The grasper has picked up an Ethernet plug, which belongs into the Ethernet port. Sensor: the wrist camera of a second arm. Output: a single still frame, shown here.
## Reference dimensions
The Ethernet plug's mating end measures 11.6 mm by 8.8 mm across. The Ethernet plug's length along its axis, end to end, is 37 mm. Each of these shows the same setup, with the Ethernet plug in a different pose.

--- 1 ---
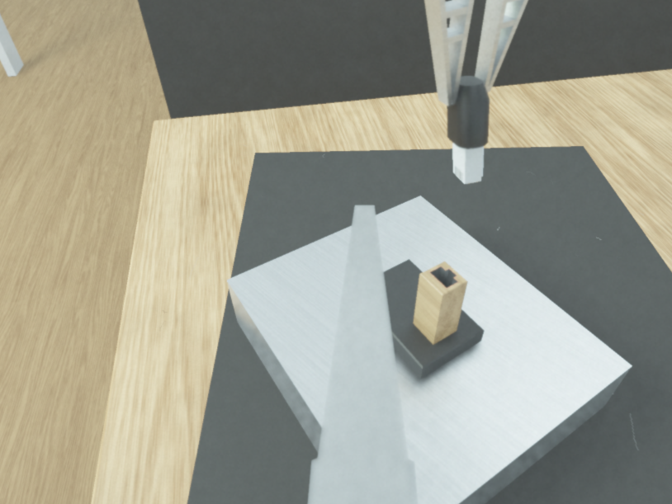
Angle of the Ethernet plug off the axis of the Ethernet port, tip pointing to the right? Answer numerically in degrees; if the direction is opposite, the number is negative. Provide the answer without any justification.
9
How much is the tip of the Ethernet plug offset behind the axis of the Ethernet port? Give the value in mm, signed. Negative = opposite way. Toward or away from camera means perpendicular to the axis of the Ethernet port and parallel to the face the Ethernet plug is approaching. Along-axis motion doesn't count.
-1.6

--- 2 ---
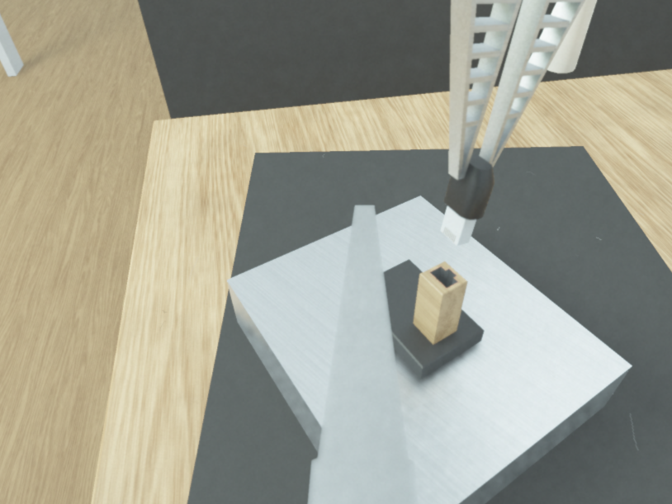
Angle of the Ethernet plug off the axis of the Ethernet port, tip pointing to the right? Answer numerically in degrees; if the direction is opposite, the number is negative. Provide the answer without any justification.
-5
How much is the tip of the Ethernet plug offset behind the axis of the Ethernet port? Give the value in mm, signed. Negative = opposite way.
-1.1

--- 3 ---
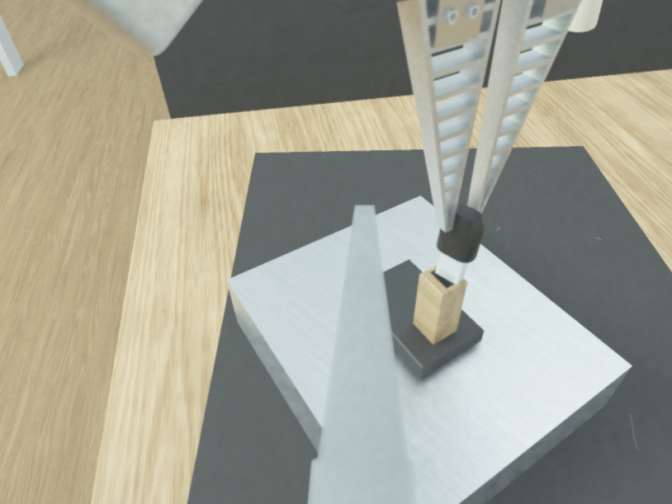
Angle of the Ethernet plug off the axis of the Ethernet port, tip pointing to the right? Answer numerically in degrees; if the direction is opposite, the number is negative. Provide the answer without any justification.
-3
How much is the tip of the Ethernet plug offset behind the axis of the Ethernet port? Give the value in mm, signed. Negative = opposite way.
-2.1

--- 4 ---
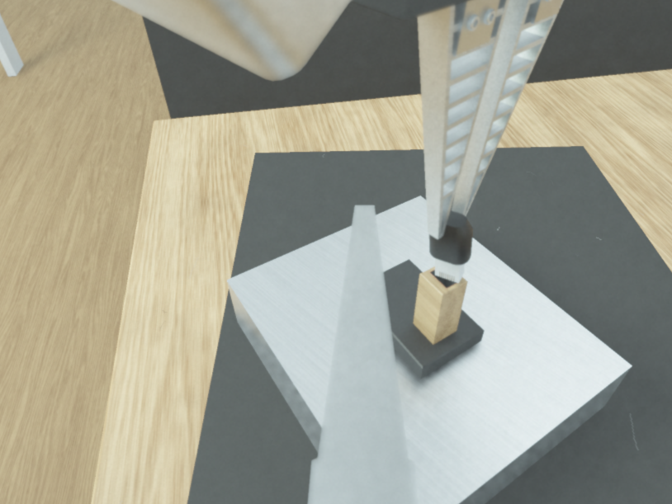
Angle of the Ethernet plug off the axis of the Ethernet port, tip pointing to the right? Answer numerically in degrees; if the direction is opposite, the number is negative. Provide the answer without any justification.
6
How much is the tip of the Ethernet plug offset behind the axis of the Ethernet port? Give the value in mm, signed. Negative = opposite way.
-0.7

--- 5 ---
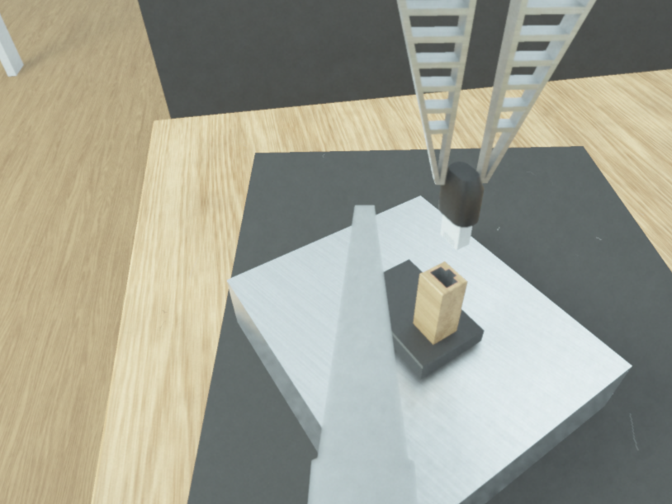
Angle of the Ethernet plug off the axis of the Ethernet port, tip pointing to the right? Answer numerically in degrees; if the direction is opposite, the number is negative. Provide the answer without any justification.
2
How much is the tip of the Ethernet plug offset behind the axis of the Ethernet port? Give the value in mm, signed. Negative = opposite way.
-1.2

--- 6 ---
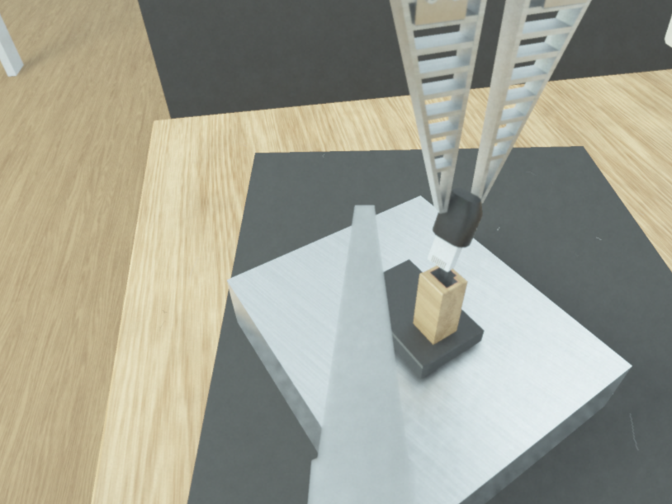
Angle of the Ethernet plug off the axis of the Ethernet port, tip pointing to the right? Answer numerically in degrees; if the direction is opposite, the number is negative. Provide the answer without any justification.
-9
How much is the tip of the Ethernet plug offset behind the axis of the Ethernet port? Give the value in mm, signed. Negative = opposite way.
2.4

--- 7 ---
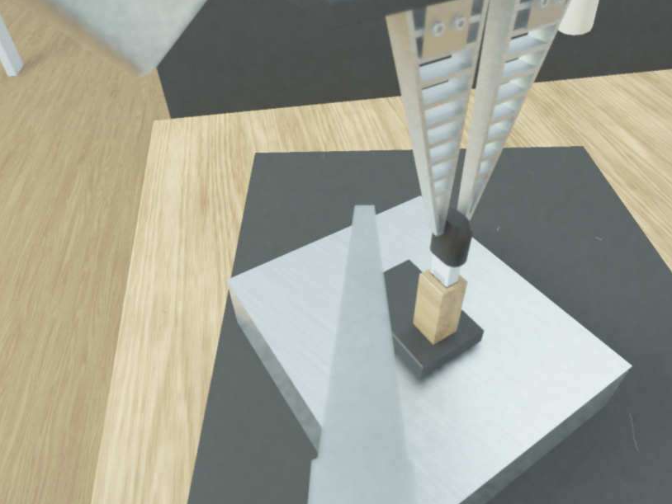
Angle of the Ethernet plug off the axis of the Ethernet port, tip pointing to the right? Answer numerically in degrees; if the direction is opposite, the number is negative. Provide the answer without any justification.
0
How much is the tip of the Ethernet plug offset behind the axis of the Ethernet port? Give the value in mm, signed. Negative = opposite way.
0.0

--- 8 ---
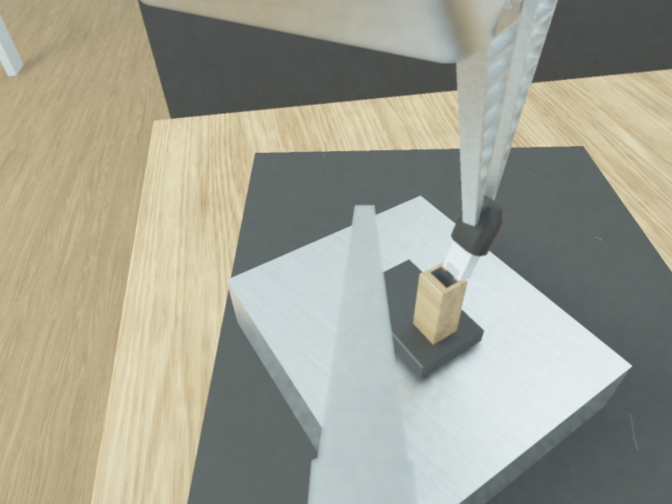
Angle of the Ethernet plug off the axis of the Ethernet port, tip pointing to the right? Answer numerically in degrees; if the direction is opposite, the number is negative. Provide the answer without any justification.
-12
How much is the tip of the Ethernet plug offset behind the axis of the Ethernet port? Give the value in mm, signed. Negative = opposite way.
-4.5
